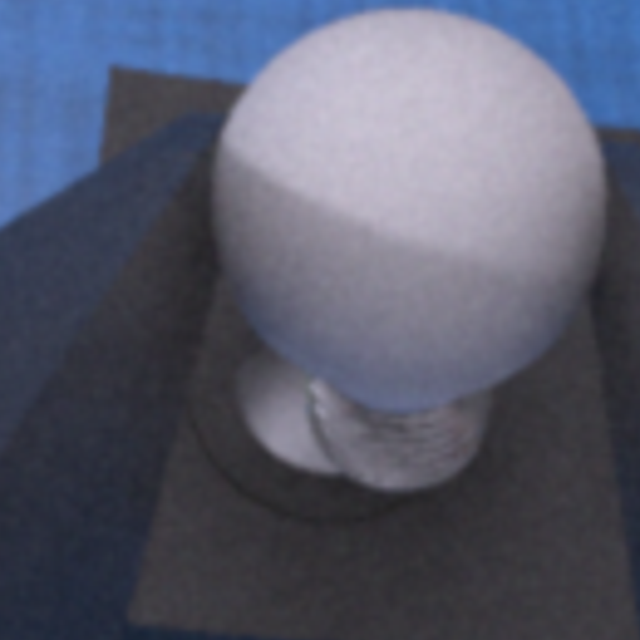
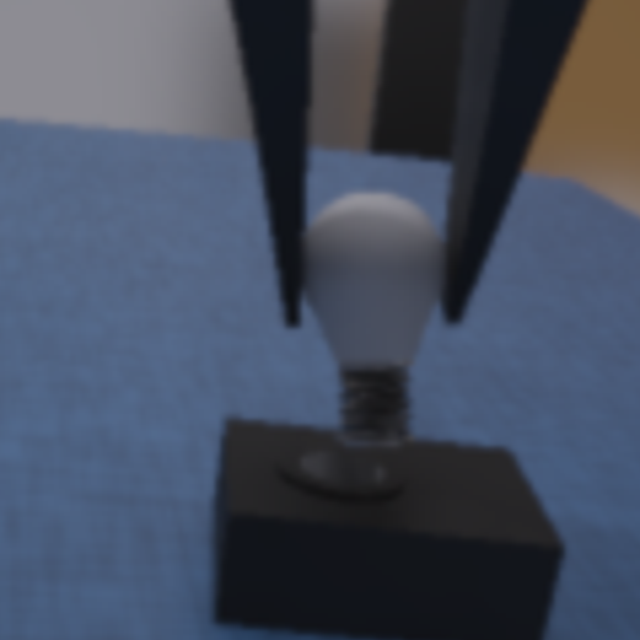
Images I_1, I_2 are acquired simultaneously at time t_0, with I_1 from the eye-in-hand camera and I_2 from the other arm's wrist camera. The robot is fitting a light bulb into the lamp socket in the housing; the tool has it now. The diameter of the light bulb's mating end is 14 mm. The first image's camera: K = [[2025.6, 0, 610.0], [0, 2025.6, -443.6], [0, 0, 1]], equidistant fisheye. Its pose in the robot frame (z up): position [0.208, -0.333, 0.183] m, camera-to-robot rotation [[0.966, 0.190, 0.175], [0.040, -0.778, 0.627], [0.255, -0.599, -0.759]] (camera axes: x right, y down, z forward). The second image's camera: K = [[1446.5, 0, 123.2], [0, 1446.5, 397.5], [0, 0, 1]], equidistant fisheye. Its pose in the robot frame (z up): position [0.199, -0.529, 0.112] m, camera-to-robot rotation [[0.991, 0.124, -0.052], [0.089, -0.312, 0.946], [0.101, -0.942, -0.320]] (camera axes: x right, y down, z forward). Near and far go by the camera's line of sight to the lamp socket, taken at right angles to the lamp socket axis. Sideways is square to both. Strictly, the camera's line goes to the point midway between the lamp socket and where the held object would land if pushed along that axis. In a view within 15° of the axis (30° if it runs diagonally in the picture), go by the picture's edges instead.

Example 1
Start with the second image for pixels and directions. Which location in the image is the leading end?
(375, 441)
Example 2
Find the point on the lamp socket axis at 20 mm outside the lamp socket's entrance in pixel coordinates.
(359, 360)
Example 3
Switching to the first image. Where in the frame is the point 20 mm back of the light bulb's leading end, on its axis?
(404, 283)
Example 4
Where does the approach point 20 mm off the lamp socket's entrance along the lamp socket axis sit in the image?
(366, 315)
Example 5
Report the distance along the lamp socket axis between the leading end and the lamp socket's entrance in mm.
7.1 mm
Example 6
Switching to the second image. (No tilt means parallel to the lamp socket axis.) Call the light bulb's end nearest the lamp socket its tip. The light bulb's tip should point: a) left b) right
a
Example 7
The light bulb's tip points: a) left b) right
b
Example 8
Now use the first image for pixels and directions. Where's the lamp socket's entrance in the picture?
(329, 382)
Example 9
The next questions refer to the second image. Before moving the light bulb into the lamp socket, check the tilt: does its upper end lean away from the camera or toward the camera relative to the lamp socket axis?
Away
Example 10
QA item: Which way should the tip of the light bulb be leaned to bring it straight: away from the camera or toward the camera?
The tip should be leaned 12.1° away from the camera.
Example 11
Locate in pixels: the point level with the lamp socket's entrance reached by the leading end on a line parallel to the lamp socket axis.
(369, 479)
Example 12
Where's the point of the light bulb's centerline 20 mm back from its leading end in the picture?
(373, 325)
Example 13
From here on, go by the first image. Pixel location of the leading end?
(396, 414)
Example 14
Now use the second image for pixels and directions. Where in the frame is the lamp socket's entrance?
(342, 468)
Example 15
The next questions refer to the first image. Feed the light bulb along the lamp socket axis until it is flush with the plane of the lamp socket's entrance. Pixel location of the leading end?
(382, 434)
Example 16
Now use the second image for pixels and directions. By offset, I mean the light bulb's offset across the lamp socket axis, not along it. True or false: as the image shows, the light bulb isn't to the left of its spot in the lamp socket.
True
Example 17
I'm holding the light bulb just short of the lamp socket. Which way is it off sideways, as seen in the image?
Right.
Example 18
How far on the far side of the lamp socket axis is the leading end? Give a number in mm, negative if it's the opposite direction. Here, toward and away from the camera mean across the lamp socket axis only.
-3.2
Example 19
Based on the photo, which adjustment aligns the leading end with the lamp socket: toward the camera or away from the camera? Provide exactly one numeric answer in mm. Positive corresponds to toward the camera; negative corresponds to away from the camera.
-3.2
